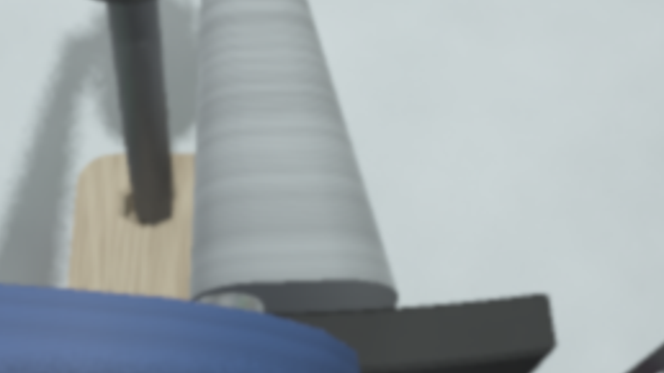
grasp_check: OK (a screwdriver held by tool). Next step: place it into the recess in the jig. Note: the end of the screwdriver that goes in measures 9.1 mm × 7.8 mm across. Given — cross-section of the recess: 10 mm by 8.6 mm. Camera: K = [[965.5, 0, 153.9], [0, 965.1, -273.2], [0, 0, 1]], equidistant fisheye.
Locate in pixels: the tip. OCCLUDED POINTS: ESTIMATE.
[154, 210]
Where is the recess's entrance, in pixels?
[144, 203]
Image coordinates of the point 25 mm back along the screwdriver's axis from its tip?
[147, 140]
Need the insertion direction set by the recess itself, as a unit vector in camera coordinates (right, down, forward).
[0.07, 0.81, 0.58]
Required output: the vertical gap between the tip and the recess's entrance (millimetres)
0.7
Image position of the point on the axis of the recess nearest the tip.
[144, 202]
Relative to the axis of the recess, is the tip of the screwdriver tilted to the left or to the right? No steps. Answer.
Left
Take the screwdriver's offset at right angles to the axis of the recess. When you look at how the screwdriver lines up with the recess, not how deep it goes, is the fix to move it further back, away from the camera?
Yes
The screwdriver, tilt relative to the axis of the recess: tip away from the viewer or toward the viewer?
Toward
